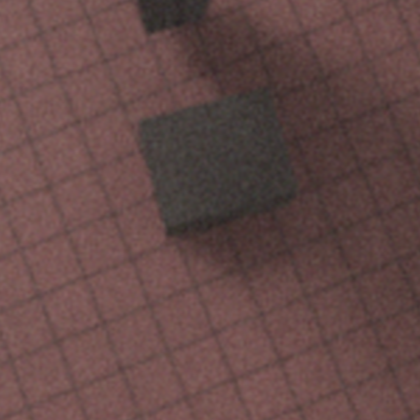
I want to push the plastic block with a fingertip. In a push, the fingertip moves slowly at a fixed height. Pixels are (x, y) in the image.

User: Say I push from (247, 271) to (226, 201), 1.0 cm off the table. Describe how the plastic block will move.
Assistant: It slides along with almost no turn.
